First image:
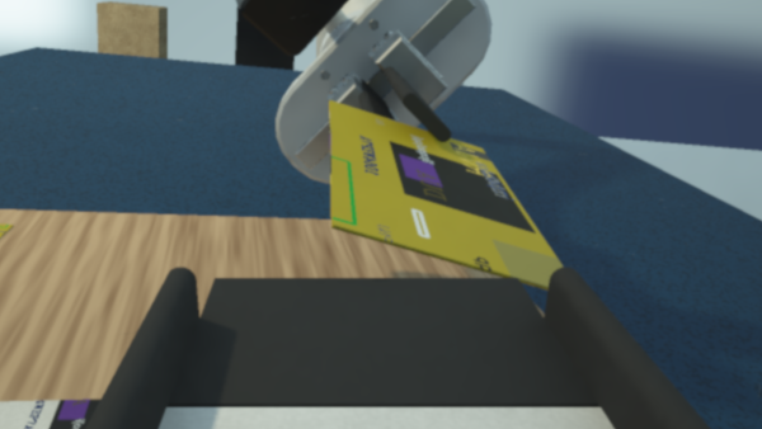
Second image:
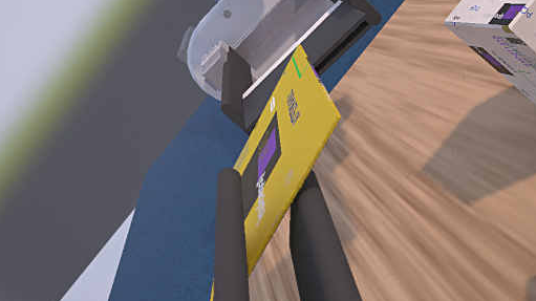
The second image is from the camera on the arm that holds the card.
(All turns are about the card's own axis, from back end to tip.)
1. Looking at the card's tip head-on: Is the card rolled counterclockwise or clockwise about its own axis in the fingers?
counterclockwise
